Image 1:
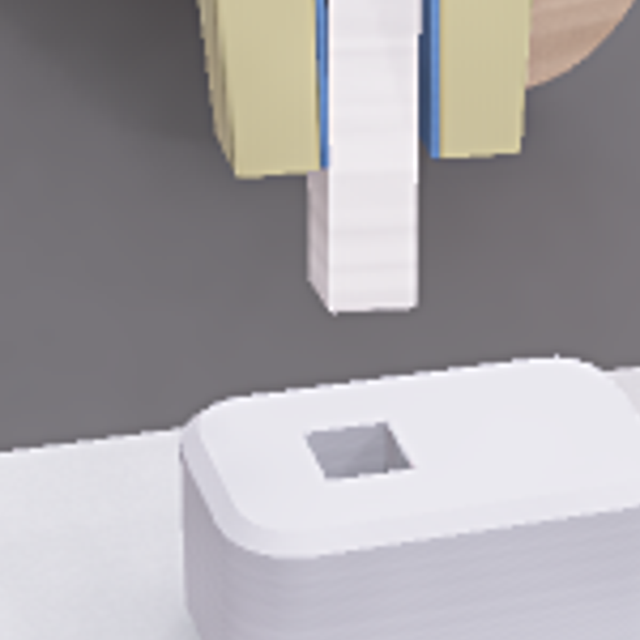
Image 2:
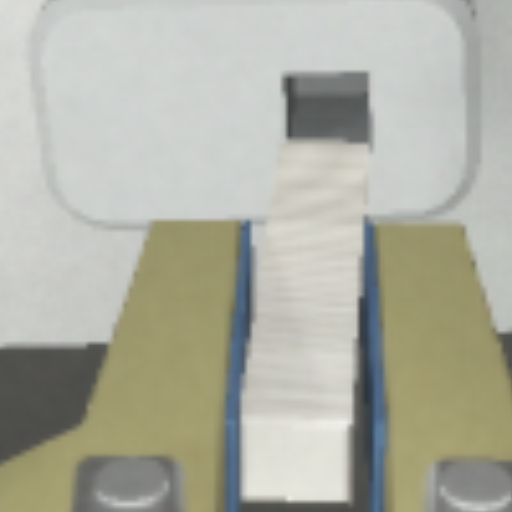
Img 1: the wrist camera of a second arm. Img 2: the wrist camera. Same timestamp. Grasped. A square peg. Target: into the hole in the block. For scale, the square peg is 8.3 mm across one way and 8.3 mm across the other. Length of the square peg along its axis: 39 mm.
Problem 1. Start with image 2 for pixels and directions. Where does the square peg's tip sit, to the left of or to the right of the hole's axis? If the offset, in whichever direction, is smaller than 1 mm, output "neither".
neither
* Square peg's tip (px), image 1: [361, 295]
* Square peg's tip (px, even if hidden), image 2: [324, 176]
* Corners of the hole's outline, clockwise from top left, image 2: [284, 75], [368, 72], [371, 151], [288, 153]
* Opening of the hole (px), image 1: [357, 449]
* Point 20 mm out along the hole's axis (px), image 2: [323, 191]
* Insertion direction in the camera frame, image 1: [-0.13, 0.75, 0.65]
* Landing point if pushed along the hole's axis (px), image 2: [327, 107]
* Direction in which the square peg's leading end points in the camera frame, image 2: [0.04, -0.58, 0.81]
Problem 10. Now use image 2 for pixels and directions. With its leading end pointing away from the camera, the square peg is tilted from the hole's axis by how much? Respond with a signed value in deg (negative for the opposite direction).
-9.4
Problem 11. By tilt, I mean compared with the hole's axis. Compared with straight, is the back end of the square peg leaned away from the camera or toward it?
Away from the camera
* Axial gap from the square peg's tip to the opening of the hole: 17.9 mm
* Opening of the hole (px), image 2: [328, 113]
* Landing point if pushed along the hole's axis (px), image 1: [359, 452]
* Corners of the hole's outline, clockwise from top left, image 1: [301, 431], [386, 419], [413, 467], [327, 479]
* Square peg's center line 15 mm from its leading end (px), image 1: [362, 143]
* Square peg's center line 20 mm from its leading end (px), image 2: [310, 306]
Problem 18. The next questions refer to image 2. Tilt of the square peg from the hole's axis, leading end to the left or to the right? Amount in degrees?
Right, 1.5°
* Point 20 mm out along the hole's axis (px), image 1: [359, 273]
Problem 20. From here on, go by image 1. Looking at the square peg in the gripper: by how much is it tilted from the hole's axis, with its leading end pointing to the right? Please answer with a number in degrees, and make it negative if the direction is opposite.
0.6
